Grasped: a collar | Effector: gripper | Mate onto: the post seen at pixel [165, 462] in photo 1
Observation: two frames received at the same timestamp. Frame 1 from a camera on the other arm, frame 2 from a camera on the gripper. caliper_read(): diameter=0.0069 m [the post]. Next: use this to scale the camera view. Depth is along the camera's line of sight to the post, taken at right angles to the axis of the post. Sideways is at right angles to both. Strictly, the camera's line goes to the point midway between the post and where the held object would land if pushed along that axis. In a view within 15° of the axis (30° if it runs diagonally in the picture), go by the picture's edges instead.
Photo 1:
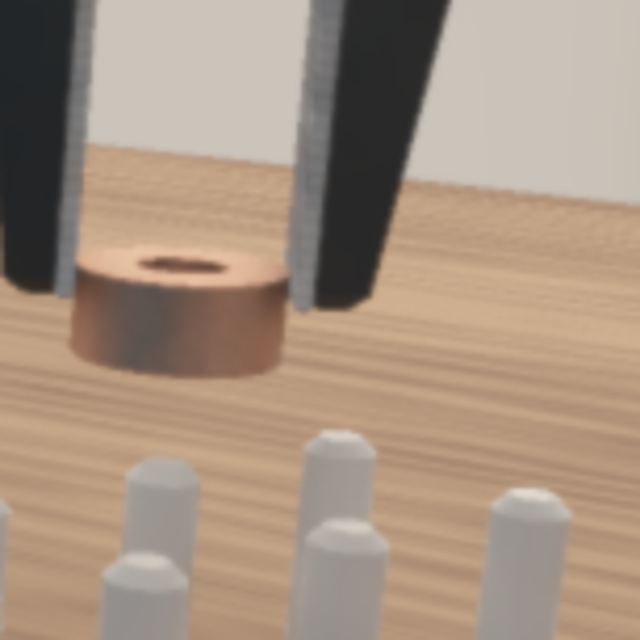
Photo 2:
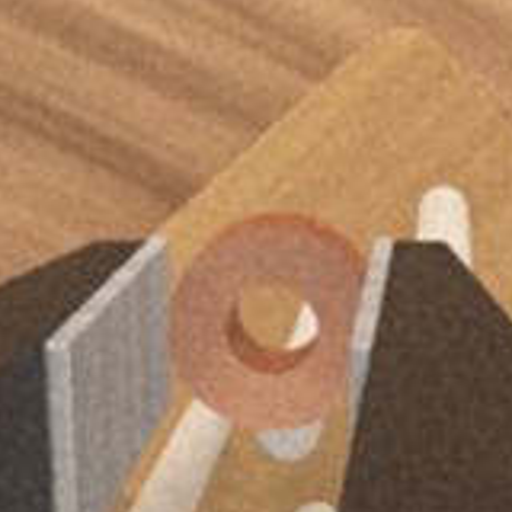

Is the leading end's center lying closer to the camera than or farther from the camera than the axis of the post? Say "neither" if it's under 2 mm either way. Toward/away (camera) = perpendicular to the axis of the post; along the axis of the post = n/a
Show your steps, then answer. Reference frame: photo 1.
Photo 1: leading end at (174,356), post at (165,462)
Photo 2: leading end at (281,308), post at (286,433)
Let g be the gap along the axis, d the offset away from photo 1's camera, and s the offset to the right in photo 1
s ≈ -0.1 mm
In photo 1 it looks 10.6 mm out along the axis: 0.97 g + 0.25 d = 10.6
In photo 2 it looks -12.2 mm out along the axis: 0.33 g - 0.9 d - 0.27 s = -12.2
Solving: g = 6.8 mm, d = 16.1 mm
So: farther
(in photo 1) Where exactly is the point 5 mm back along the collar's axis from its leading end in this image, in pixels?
(178,307)
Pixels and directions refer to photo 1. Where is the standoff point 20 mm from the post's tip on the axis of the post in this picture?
(183,253)
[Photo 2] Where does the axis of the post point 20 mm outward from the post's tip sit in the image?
(265,498)
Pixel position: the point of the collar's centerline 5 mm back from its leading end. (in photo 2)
(276,320)
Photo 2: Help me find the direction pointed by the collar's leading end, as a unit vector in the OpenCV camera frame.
[0.00, -0.18, 0.98]
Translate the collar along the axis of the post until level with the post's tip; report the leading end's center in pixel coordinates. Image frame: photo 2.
(288,293)
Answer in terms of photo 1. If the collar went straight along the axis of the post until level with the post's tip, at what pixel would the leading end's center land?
(168,422)
